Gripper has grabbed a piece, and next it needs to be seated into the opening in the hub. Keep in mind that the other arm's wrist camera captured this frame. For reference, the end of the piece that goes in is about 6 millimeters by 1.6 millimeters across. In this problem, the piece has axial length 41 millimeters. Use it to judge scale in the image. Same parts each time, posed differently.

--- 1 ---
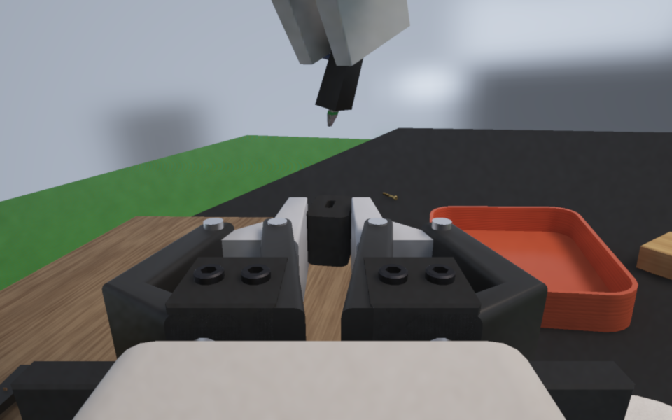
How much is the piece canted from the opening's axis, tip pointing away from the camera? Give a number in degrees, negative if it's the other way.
0
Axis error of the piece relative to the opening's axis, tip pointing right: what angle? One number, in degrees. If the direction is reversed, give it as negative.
-15
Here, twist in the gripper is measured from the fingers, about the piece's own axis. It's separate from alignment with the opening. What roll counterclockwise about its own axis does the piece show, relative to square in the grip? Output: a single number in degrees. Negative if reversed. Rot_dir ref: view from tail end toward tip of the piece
30

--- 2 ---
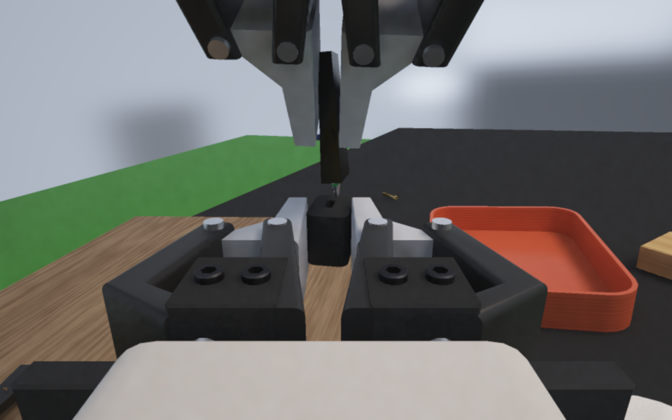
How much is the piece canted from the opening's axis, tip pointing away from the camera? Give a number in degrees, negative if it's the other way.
-5
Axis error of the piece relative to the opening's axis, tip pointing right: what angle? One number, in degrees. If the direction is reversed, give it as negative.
3
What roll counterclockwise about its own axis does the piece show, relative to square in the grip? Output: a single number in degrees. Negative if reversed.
-8

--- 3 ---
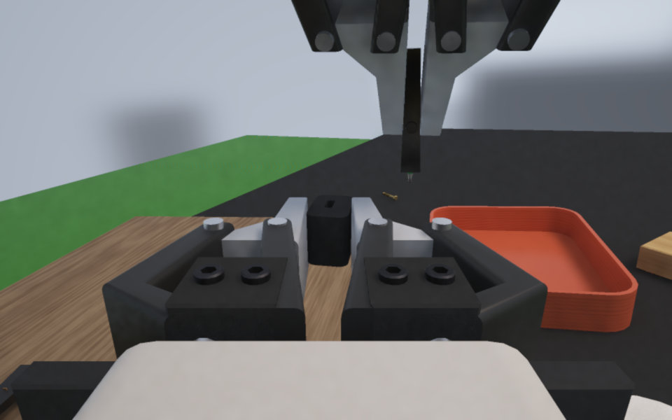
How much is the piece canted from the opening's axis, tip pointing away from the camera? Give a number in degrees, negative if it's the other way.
1
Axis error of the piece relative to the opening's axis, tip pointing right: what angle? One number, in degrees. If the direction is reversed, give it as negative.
2
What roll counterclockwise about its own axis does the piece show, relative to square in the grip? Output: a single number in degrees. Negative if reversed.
0

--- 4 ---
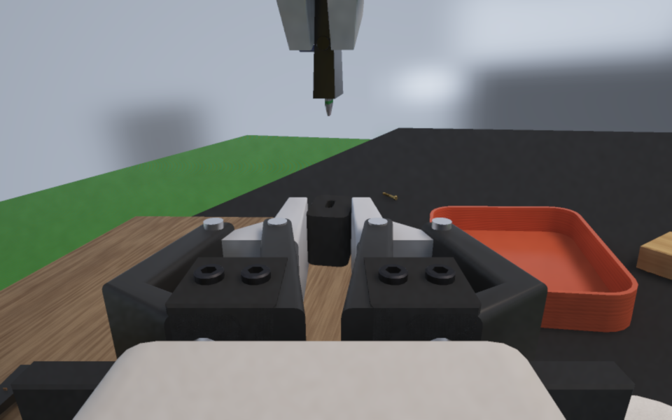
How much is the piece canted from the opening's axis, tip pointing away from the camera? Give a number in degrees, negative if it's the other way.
0
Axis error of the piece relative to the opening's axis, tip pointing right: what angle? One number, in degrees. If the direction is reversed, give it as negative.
0

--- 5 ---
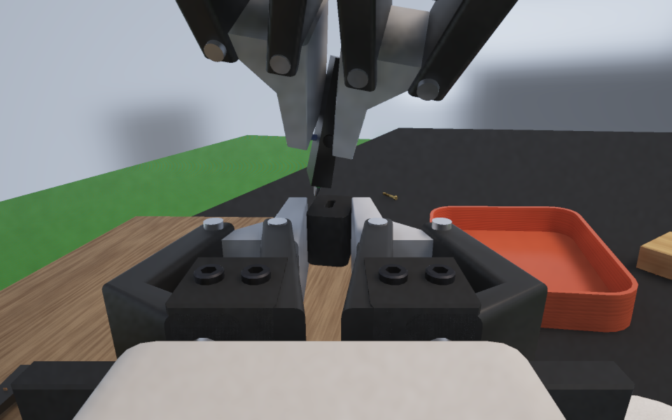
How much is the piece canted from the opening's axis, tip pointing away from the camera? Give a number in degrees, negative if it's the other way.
2
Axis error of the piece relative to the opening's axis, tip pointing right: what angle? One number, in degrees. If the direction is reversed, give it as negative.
-11
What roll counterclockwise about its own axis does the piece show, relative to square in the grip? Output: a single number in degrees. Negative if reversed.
17

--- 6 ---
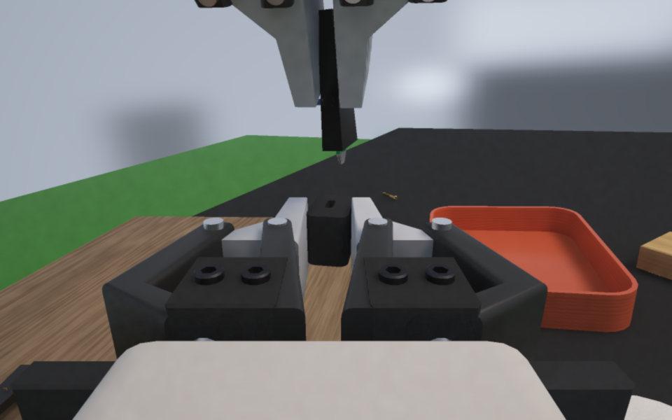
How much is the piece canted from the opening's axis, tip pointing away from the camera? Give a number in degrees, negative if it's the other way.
-1
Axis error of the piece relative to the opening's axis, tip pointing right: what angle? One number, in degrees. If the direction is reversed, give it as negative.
4
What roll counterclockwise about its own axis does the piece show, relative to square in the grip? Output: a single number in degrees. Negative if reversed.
-9

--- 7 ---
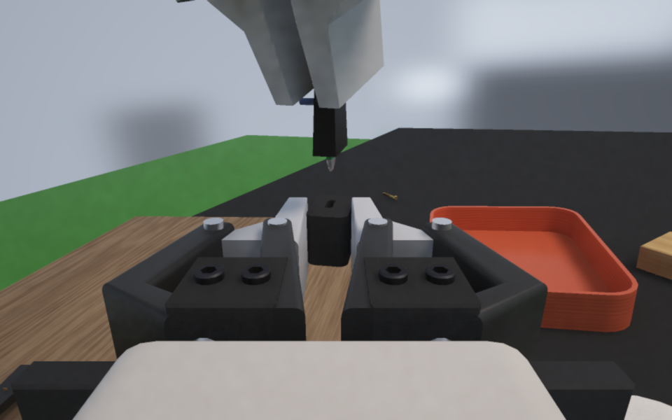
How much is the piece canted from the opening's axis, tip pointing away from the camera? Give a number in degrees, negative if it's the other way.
0
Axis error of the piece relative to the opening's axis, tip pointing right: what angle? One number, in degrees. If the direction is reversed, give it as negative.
0
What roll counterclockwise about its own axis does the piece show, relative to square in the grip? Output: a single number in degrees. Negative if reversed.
21

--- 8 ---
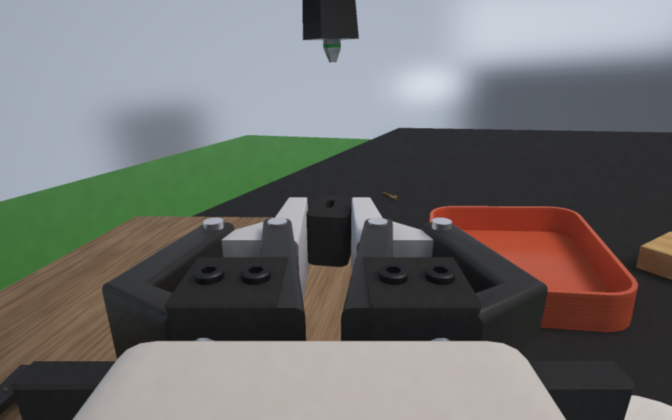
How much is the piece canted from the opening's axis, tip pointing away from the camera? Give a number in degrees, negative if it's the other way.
-1
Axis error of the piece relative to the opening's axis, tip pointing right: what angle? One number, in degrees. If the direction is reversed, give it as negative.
3
